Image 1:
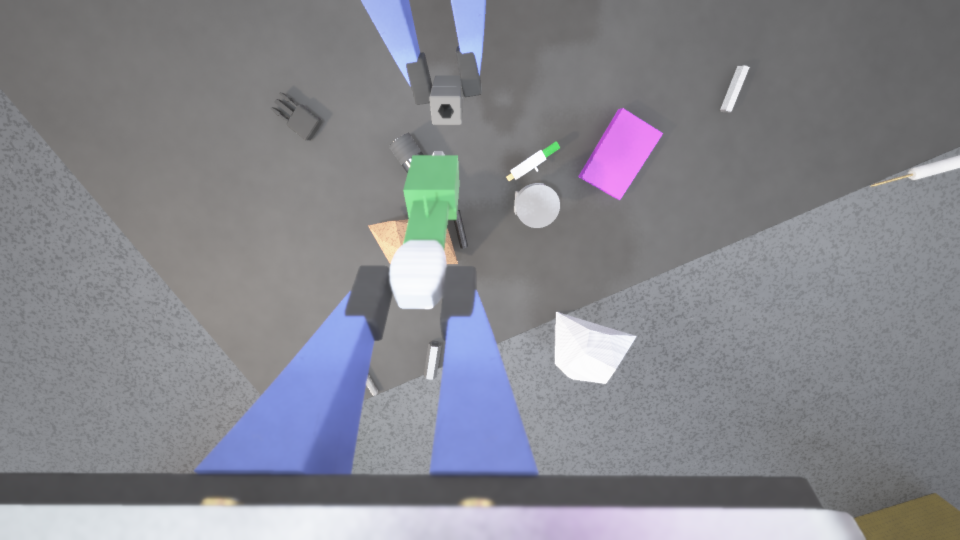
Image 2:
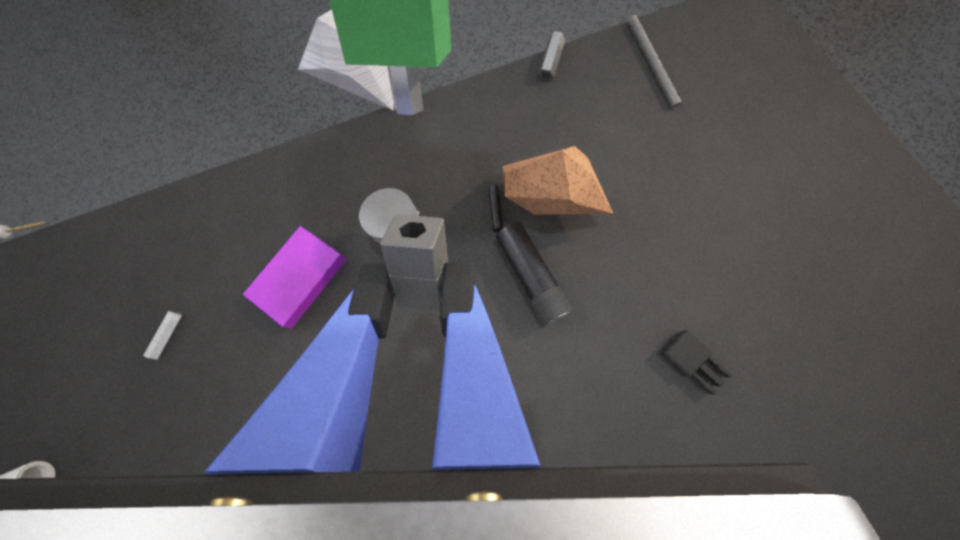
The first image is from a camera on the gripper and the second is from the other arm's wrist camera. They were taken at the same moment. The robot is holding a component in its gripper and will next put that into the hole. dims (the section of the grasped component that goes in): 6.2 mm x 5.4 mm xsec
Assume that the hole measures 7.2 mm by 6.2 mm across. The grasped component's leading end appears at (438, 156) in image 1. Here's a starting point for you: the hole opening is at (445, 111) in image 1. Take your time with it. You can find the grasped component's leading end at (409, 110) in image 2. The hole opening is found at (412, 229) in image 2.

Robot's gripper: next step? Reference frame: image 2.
Shift the component 4 mm left and 6 mm toward the camera. Then push it straight in.
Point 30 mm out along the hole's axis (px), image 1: (440, 146)
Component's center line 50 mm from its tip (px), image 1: (424, 243)
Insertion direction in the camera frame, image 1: [0.00, -0.75, 0.66]
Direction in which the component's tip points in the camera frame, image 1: [0.00, -0.75, 0.67]
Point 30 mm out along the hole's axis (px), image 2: (388, 102)
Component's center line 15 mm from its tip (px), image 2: (395, 22)
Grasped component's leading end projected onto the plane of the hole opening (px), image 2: (424, 214)
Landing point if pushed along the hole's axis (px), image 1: (444, 126)
